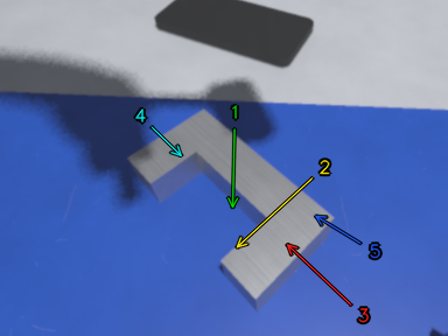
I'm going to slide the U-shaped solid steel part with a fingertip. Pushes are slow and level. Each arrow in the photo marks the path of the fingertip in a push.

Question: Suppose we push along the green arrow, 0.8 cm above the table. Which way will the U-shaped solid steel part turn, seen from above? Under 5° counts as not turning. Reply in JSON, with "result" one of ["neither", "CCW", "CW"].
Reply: {"result": "CCW"}
